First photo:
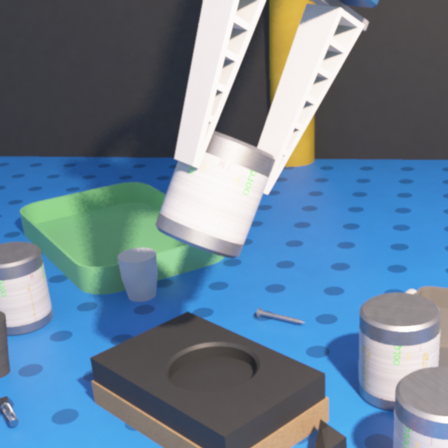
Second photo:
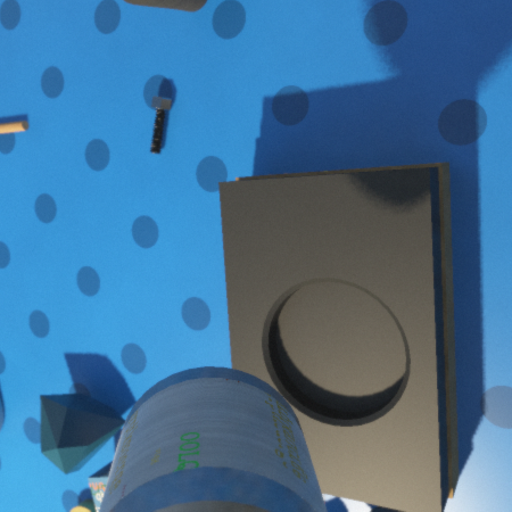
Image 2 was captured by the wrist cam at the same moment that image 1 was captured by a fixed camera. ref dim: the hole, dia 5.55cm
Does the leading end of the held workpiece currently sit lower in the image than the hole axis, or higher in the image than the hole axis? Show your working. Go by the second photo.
Leading end at (212,450), hole at (331,352)
Gap along the axis ≈ 85.2 mm
Pushed straight in, it lands at (317,358)
Its miss has a component of 7.9 px down in the image
Scale that way ≈ 2.45 px/mm
Offset = 7.9 / 2.45 = 3.2 mm
Final answer: lower

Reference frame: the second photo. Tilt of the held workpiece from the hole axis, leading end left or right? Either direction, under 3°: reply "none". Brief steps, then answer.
Leading end at (212,450)
20 mm back along its center line: (212,494)
If it were straight, that would be at (172,484)
The difference has a component of 36.4 px right
At about 3.69 px/mm, that's 36.4 / 3.69 = 9.9 mm
Its back end leans asin(9.9 / 20) = 30° that way, so its leading end points left
Final answer: left

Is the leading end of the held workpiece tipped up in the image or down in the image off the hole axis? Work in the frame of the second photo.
up
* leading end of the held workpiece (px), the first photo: (196,243)
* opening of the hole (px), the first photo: (212,365)
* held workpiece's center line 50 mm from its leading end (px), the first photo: (227,160)
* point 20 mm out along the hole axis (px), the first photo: (209,337)
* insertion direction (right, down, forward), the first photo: [0.05, 0.90, 0.44]
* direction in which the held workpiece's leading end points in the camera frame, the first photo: [-0.36, 0.92, 0.13]
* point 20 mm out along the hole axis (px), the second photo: (313,368)
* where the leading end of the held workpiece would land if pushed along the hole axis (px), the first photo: (208,371)

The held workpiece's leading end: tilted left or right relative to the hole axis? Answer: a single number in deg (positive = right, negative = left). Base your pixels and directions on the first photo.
-26

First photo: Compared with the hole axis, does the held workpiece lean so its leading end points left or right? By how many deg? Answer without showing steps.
left, 26°
